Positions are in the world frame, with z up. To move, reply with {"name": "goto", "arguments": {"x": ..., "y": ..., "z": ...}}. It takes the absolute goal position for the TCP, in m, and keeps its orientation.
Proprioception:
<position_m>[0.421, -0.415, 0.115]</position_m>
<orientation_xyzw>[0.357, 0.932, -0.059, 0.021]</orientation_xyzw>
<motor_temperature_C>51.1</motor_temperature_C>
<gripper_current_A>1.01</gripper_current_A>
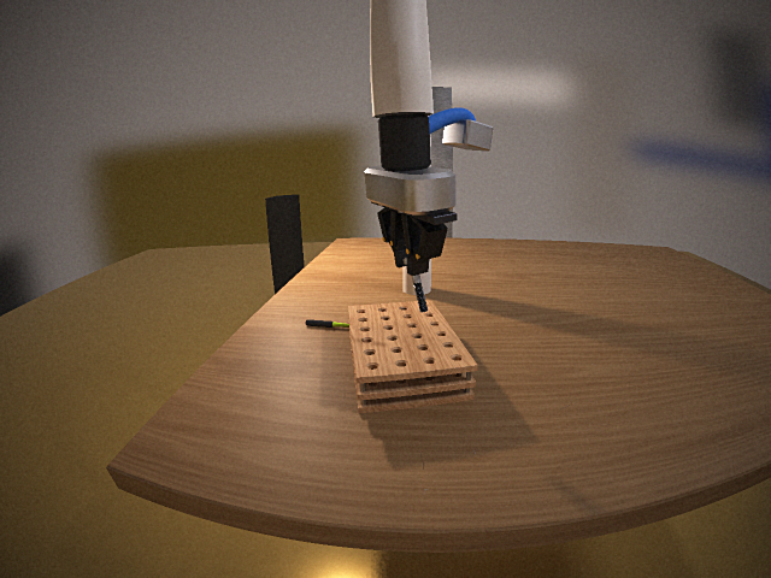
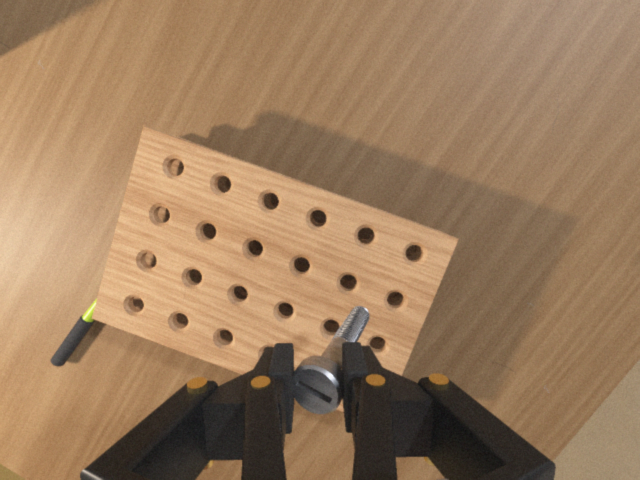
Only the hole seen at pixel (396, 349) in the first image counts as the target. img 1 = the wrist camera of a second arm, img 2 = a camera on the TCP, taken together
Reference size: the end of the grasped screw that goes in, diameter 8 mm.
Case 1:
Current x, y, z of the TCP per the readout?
[0.421, -0.415, 0.115]
